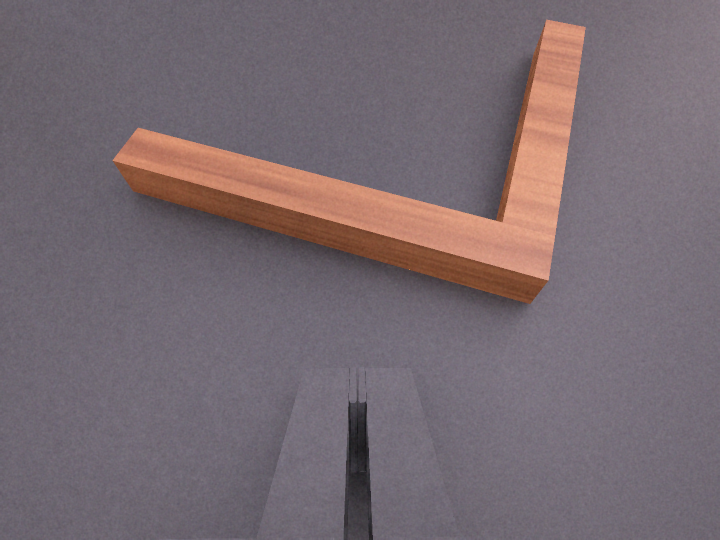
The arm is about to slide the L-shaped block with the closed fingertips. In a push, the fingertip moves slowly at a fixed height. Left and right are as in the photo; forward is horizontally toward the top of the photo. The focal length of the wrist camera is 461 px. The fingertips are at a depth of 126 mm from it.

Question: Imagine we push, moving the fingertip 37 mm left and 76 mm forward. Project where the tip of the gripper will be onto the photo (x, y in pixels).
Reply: (252, 180)

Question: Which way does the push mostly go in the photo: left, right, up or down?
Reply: up

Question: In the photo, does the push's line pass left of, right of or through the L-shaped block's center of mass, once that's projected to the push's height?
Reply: Left of it

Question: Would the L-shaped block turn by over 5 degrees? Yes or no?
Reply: Yes
